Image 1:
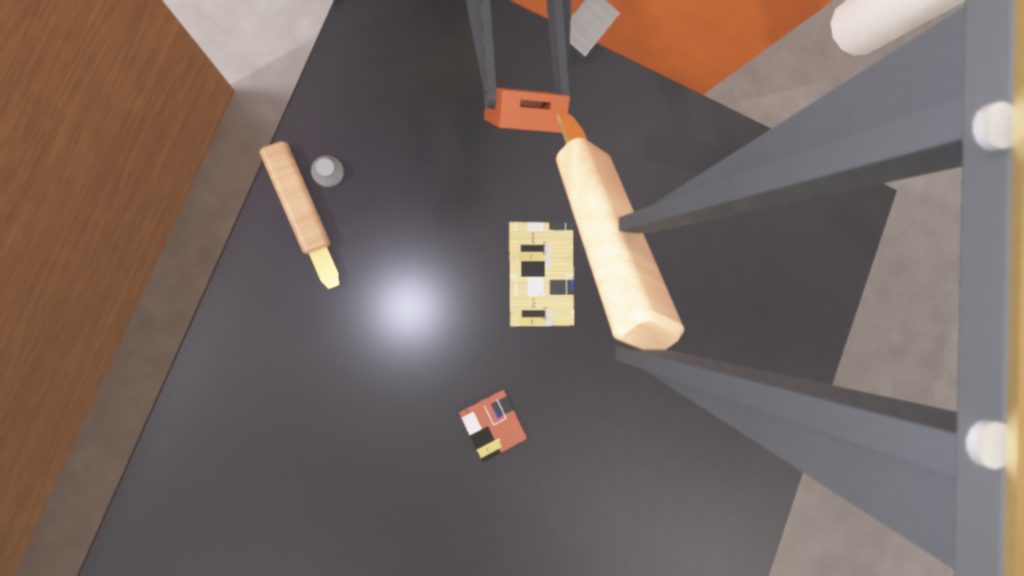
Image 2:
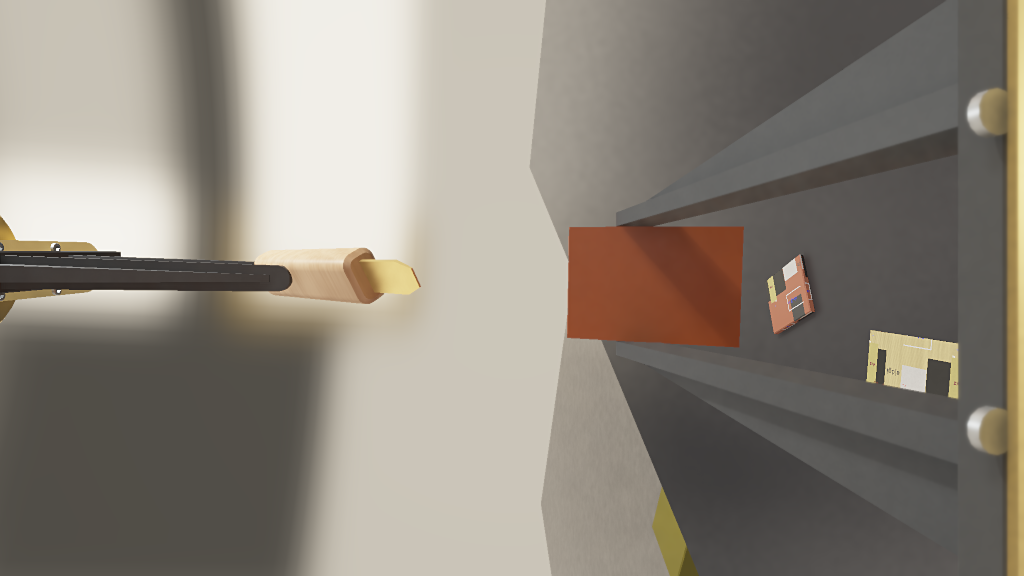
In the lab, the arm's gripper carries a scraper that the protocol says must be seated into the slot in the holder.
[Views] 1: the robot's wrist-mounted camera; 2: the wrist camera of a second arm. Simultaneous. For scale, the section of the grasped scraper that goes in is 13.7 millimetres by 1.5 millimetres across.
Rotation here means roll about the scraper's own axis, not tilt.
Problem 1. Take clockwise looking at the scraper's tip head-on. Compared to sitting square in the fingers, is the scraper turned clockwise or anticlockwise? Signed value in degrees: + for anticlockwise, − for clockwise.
+27.2
